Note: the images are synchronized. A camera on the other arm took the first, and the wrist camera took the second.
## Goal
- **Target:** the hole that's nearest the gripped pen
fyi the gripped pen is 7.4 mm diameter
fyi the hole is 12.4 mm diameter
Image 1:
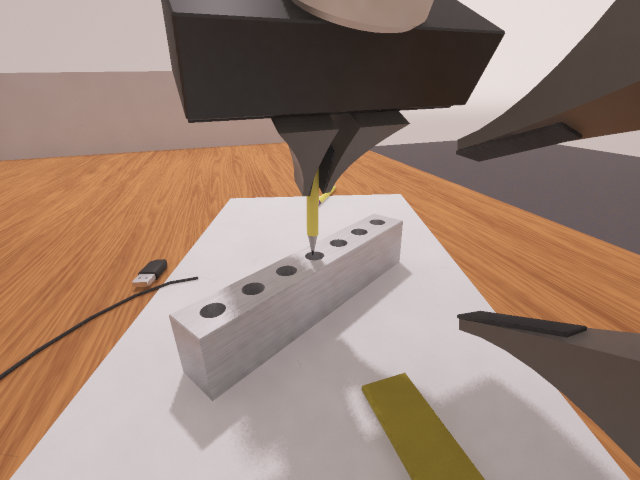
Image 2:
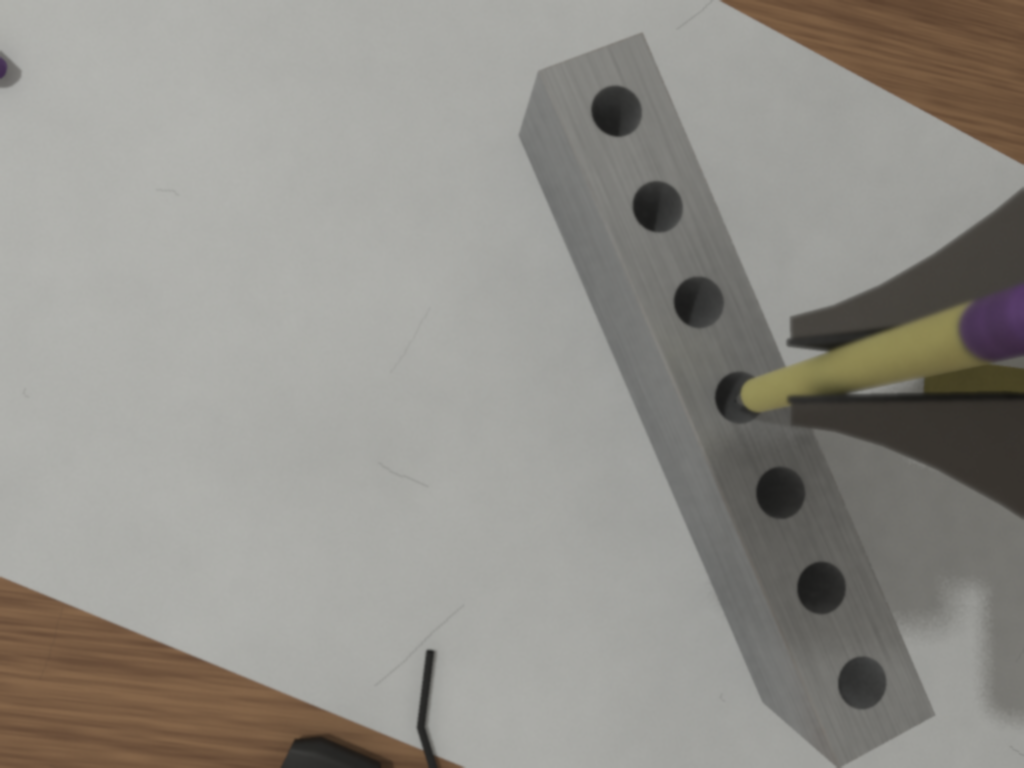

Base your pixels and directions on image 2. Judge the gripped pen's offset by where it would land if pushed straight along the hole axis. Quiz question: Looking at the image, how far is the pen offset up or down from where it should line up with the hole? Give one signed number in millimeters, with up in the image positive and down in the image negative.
-0.8 mm
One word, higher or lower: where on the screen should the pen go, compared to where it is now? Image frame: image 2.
higher
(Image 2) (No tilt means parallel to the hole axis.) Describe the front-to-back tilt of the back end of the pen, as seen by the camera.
Leaning toward the camera
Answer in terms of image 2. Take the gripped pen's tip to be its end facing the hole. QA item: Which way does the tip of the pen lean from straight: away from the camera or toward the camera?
The tip leans 5° away from the camera.
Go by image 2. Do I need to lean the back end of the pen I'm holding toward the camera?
No.
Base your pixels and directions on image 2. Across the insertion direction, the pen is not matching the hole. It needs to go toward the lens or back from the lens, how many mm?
Back from the lens, 1.1 mm.
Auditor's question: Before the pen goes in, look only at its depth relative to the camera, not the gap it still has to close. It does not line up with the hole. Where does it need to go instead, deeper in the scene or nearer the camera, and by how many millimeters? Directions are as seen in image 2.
Deeper in the scene, 1.1 mm
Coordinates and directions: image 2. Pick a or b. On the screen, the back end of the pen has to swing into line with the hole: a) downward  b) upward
a
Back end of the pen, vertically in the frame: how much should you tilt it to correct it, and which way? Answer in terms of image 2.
5°, down
